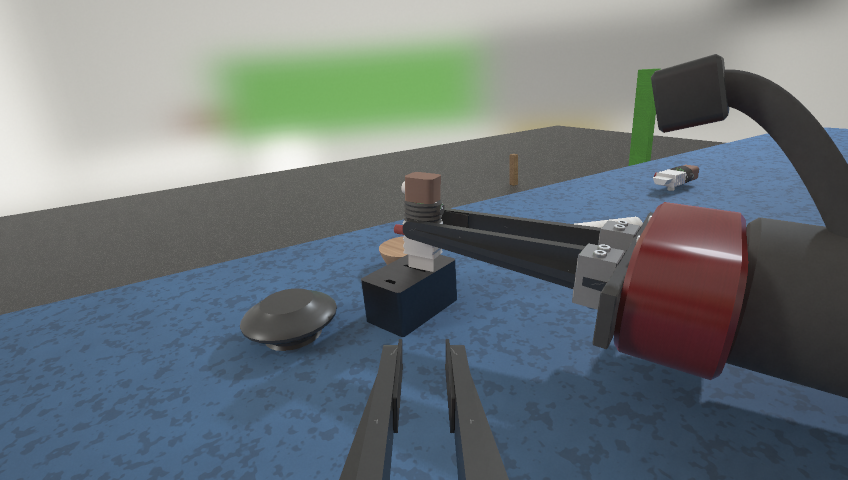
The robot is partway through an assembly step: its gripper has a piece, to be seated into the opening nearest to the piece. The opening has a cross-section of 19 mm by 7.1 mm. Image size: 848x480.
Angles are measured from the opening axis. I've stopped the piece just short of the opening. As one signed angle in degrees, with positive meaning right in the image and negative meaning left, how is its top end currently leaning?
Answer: 4°
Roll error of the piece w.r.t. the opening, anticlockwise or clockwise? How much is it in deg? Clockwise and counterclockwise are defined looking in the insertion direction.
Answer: anticlockwise, 13 deg
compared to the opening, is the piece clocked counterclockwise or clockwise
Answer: counterclockwise
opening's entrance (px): (417, 266)
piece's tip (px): (423, 267)
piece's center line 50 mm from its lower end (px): (422, 193)
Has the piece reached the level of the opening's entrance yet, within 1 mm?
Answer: yes
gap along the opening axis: 1 mm
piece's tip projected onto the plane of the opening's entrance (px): (423, 268)
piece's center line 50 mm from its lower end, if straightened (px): (417, 194)
